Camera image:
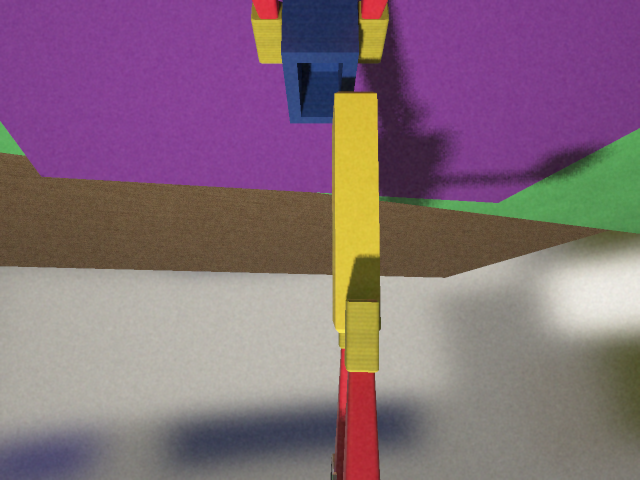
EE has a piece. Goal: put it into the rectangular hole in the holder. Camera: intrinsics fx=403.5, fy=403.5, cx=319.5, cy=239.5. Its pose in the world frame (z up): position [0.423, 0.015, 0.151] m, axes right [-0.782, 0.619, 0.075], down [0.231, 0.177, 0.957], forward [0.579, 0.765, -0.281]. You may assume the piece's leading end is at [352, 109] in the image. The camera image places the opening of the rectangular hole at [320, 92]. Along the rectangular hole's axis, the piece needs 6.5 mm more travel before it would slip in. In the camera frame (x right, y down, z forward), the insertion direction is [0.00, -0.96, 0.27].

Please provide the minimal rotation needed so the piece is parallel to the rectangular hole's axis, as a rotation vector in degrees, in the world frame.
[7, -6, -1]
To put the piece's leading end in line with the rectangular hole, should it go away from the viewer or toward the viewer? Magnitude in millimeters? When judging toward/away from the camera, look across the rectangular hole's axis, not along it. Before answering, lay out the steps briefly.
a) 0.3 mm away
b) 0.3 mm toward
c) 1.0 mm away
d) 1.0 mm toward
Tip at [352, 109], rectangular hole at [320, 92]
Gap along the axis ≈ 6.5 mm
Pushed straight in, it lands at [351, 93]
Its miss has a component of 1.8 px away from the viewer
Scale that way ≈ 1.75 px/mm
Offset = 1.8 / 1.75 = 1.0 mm
Answer: d
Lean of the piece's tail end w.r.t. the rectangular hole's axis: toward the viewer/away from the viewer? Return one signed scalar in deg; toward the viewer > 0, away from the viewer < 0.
-10
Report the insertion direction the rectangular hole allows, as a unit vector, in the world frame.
[-0.07, 0.04, -1.00]
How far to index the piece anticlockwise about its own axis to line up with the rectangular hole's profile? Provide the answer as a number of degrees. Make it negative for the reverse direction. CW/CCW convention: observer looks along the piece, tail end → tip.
0
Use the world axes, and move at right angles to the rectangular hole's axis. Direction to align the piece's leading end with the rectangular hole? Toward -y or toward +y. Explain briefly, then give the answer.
Move to the right ≈ -11.3 mm, along [-0.81, 0.58, 0.08]
Move away from the viewer ≈ -1.0 mm, along [0.58, 0.81, -0.01]
y: -11.3 × 0.58 + -1.0 × 0.81 = -7.4 mm
Answer: -y
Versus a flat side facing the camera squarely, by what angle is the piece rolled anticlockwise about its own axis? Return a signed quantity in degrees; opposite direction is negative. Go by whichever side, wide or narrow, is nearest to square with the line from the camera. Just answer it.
-5
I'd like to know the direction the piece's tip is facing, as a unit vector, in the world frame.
[-0.17, -0.09, -0.98]
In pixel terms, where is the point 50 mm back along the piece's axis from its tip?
[353, 251]
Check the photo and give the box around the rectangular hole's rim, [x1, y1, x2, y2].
[296, 63, 343, 116]
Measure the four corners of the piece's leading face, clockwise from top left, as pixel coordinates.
[338, 91], [372, 91], [363, 124], [335, 124]
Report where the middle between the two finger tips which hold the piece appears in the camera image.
[355, 297]
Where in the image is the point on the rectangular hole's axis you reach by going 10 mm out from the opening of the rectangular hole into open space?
[320, 117]
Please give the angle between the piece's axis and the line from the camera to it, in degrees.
66°
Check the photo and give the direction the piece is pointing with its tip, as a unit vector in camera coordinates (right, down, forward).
[0.00, -0.99, 0.11]
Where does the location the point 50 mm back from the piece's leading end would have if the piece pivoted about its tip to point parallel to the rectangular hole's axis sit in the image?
[355, 246]
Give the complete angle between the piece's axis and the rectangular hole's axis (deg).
10°
